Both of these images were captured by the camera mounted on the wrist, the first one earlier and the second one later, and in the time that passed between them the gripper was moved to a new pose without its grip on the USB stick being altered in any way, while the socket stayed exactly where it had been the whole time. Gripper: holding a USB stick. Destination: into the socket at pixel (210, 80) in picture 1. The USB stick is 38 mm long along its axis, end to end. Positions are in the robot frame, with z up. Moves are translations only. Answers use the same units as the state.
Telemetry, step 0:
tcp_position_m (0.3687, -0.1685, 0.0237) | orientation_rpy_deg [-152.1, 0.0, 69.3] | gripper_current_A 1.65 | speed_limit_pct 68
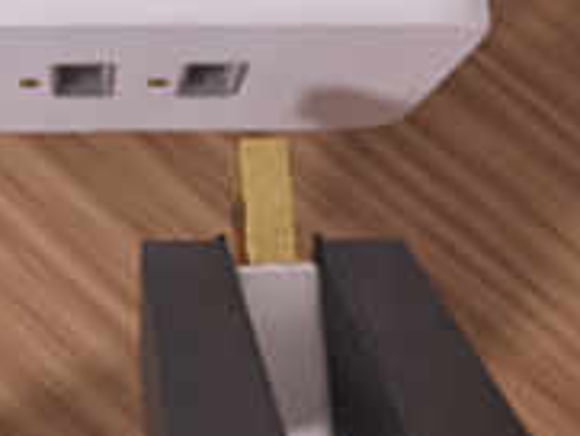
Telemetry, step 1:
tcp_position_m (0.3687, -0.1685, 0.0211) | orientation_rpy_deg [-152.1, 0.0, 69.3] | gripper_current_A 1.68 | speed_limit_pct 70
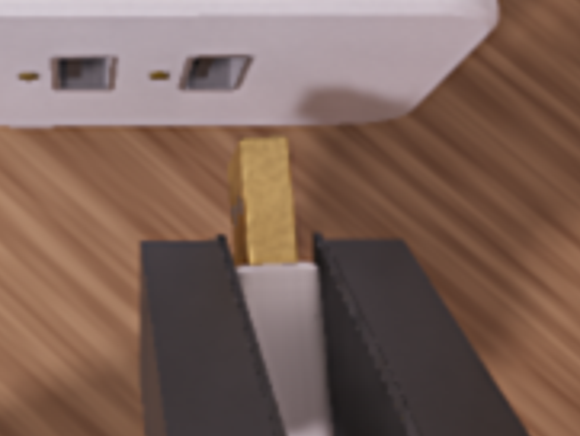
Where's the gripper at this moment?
(0.3687, -0.1685, 0.0211)

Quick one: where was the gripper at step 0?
(0.3687, -0.1685, 0.0237)
